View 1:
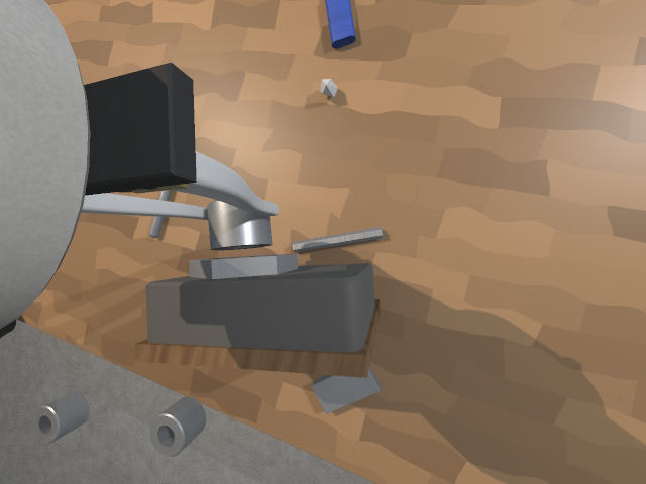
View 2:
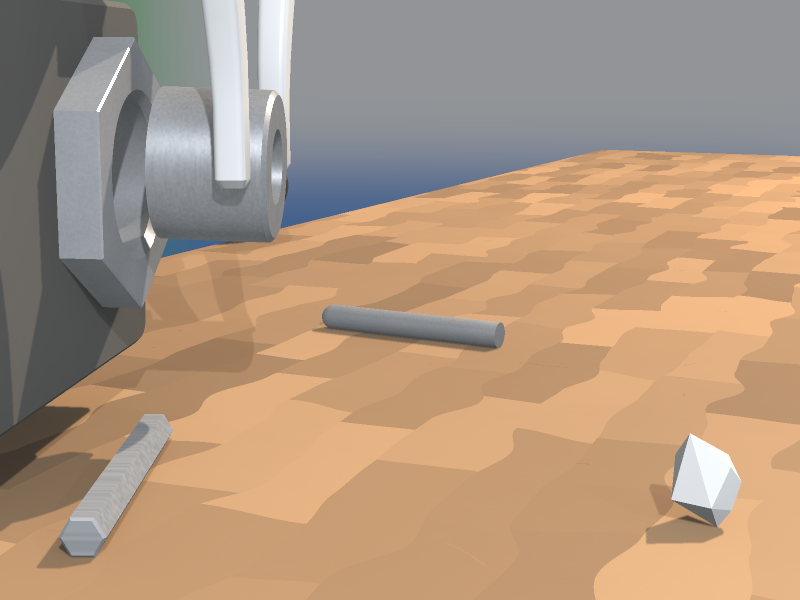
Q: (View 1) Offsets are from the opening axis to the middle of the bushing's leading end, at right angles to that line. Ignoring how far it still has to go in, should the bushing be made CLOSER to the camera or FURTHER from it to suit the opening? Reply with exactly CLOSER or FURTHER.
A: FURTHER
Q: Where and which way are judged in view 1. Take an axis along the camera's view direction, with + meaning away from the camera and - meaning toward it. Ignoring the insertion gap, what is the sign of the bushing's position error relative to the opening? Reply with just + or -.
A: -
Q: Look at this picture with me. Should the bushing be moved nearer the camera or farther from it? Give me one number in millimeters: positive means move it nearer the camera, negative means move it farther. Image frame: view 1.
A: -2.4 mm
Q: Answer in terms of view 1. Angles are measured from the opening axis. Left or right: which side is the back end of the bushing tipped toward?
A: Left
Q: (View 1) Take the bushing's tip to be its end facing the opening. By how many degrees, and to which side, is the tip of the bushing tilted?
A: 2° to the right
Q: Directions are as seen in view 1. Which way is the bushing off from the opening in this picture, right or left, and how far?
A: Left, 1.8 mm
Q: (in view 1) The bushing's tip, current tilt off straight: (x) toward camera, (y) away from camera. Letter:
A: x
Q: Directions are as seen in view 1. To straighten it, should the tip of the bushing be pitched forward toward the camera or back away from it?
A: The tip should be pitched back away from the camera.
